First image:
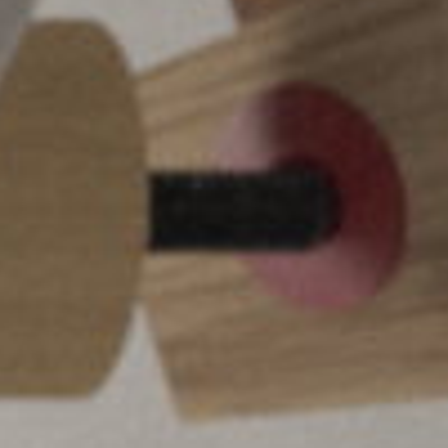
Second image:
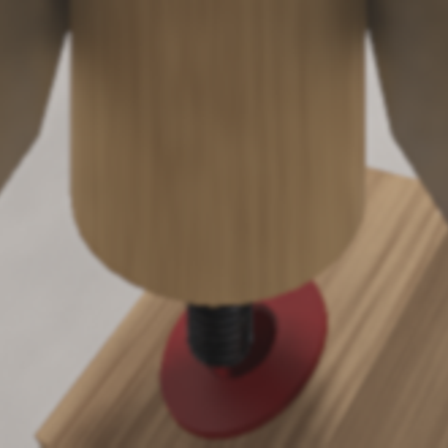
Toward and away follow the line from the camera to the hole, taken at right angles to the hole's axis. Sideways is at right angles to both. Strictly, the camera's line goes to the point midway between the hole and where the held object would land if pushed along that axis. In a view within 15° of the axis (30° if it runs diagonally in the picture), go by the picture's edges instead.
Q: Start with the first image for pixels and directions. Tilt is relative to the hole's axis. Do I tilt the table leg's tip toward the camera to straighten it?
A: No.

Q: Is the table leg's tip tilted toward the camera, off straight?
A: Yes.

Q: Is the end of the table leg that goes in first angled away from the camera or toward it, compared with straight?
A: toward

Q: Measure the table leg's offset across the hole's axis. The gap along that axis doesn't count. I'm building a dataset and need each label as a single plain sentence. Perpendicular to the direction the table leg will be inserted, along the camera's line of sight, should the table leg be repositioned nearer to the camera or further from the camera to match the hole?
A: It should be repositioned further from the camera.

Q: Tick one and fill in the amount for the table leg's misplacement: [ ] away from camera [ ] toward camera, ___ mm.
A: Toward camera, 1.9 mm

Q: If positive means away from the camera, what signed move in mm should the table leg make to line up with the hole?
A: +1.9 mm

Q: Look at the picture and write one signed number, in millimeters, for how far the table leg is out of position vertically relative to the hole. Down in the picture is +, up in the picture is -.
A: +1.2 mm

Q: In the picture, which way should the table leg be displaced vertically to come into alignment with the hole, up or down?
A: Up

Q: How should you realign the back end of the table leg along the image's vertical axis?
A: Tilt it down

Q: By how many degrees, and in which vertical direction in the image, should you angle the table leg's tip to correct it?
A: 19° up
